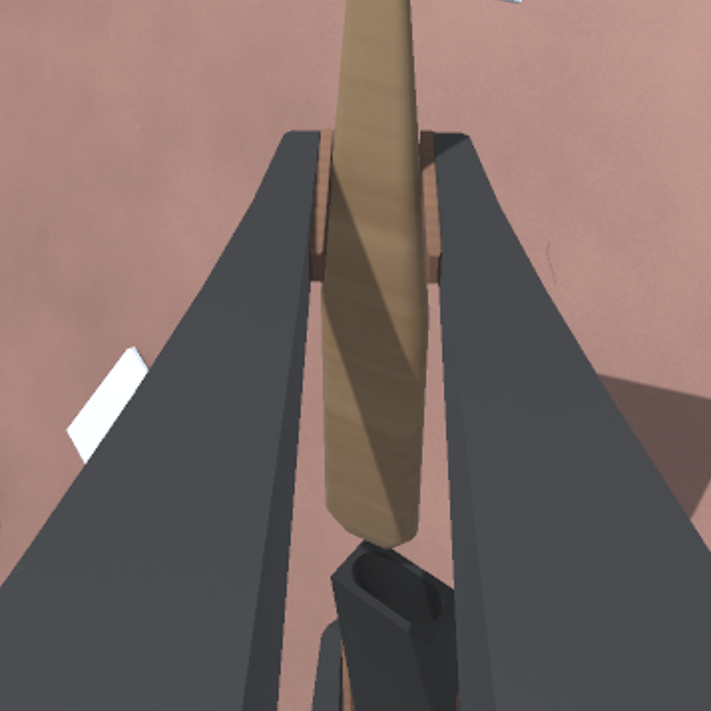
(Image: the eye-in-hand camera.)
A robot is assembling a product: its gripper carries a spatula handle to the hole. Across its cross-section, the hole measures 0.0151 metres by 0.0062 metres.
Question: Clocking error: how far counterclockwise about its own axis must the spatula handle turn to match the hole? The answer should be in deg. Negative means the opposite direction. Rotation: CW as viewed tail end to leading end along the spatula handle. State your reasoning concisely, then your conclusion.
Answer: Across its leading end, its midline runs from [345, 520] to [397, 543]
Matched to the hole, that would run from [349, 514] to [393, 549]
So it's rolled about 15° counterclockwise
=> -15
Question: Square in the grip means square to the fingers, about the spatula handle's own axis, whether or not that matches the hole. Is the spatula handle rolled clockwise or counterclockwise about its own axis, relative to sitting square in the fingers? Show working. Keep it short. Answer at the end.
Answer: Across its leading end, its midline runs from [345, 520] to [397, 543]
Square in the fingers, that would run from [342, 531] to [400, 532]
So it's rolled about 25° clockwise
=> Clockwise
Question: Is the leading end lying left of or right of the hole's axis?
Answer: Left
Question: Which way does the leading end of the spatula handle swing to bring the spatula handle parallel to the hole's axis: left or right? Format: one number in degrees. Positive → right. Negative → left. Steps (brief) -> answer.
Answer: Leading end at [371, 531]
50 mm back along its center line: [374, 264]
If it were straight, that would be at [326, 244]
The difference has a component of 44.1 px right
At about 8.37 px/mm, that's 44.1 / 8.37 = 5.3 mm
Its tail end leans asin(5.3 / 50) = 6° that way, so its leading end points left
=> 6
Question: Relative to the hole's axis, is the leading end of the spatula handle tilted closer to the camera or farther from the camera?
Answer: Farther
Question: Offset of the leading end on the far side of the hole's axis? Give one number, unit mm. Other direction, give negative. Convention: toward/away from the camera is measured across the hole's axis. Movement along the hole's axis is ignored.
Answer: 4.7
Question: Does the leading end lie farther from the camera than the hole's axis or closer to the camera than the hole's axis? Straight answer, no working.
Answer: Farther
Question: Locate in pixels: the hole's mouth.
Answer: [396, 586]
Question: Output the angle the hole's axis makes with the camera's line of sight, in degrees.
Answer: 37°
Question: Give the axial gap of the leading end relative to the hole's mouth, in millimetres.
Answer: 6.1 mm
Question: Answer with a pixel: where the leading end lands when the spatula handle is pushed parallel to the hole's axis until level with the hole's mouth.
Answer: [375, 560]
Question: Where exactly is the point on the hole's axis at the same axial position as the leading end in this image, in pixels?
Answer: [392, 556]
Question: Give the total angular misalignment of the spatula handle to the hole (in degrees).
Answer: 8°
